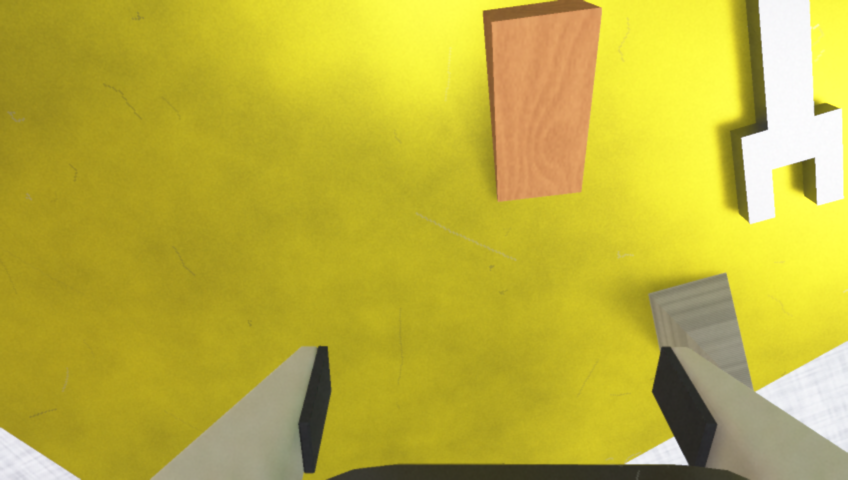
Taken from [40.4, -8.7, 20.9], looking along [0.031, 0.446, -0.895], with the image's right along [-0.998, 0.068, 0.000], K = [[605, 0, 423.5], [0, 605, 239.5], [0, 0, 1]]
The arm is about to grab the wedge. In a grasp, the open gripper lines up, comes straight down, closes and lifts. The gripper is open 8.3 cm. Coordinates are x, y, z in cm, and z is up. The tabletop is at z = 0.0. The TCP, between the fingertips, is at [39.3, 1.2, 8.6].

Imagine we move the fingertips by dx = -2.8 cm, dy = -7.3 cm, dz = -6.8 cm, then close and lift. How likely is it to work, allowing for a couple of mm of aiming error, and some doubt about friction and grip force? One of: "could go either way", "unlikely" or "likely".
likely

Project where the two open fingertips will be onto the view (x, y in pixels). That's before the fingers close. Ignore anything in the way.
[420, 24] and [696, 25]

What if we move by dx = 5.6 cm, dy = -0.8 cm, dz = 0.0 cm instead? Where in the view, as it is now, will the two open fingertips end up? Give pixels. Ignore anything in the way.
[104, 353] and [435, 354]

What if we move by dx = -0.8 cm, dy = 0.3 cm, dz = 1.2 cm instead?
[357, 407] and [705, 408]

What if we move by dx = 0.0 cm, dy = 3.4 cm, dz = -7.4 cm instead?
[368, 316] and [581, 316]

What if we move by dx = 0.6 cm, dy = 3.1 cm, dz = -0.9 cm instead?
[328, 435] and [614, 435]

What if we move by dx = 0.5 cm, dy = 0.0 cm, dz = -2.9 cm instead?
[328, 306] and [606, 306]

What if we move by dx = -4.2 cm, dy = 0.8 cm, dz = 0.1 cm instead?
[497, 388] and [820, 389]
